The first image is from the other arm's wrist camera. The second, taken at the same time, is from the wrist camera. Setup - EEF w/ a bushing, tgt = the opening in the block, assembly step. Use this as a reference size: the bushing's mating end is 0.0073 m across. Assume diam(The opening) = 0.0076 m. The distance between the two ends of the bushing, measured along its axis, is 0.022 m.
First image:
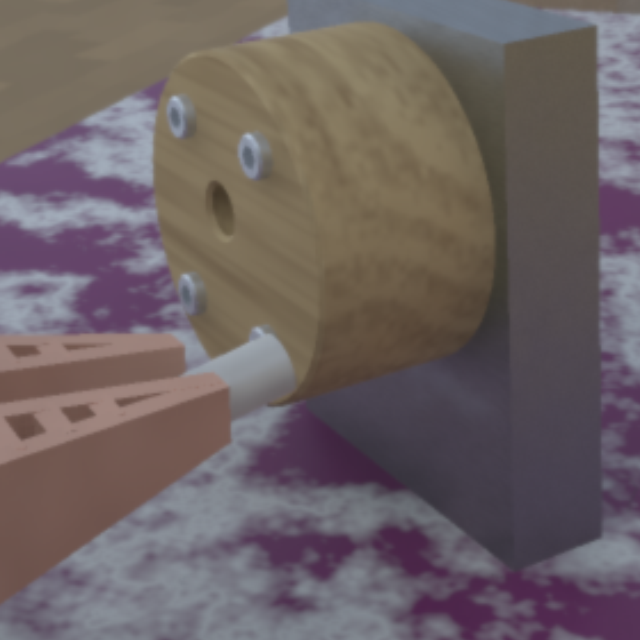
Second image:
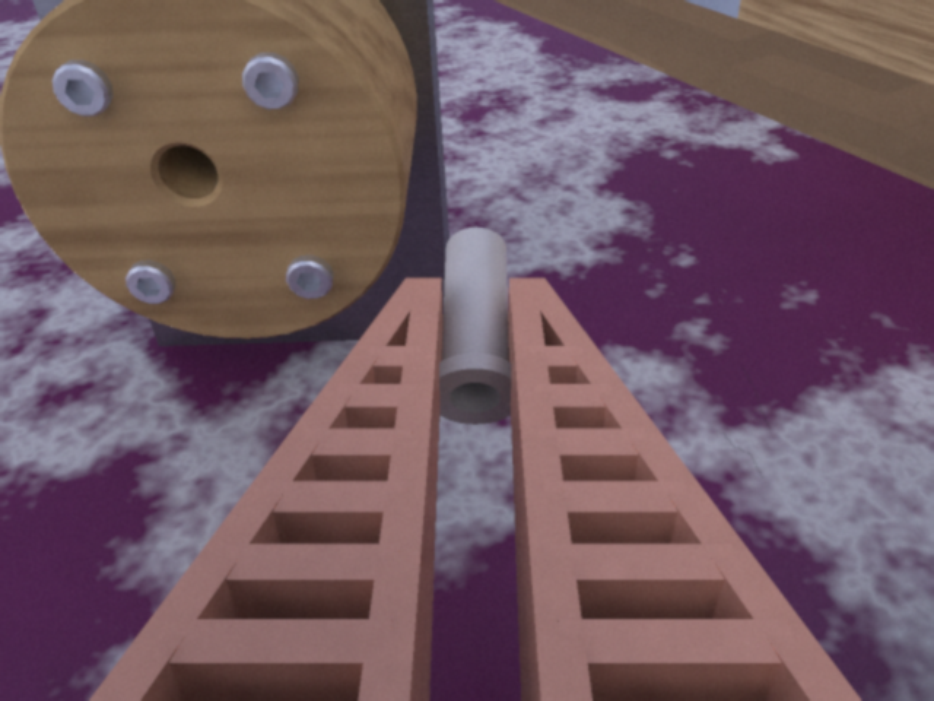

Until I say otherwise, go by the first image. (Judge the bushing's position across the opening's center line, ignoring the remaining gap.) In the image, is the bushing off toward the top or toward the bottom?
Bottom

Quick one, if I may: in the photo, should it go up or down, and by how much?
Up, 20.6 mm

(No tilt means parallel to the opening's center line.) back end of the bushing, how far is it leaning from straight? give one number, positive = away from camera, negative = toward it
+5.5°

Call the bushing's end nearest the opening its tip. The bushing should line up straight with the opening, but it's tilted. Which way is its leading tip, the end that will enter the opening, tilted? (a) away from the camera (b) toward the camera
b

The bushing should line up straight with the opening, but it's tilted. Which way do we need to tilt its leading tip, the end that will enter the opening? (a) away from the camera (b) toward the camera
a

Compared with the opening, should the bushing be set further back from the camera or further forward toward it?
Further back

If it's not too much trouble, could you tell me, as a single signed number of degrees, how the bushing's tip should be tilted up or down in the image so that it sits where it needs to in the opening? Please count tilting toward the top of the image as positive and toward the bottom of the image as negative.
-9.5°
